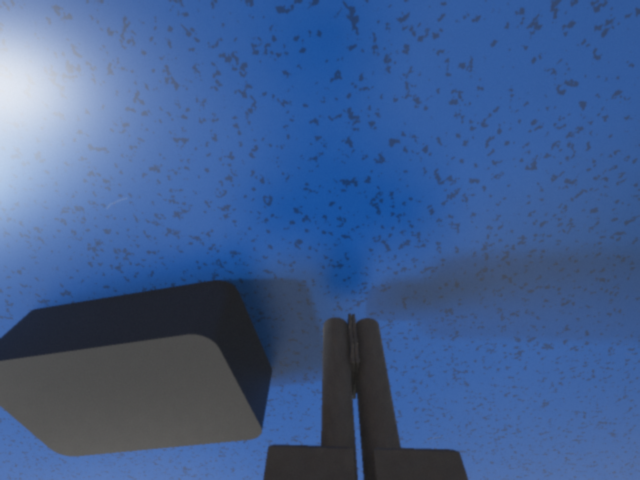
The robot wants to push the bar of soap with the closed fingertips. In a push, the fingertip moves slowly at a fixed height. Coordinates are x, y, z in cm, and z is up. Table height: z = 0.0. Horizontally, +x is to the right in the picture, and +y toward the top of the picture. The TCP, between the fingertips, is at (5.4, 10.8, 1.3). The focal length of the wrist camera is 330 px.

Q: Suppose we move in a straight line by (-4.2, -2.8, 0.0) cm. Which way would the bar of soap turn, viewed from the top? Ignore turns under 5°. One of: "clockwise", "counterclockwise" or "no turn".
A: clockwise

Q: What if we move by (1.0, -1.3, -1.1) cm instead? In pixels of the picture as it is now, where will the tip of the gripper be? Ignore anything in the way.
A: (372, 335)
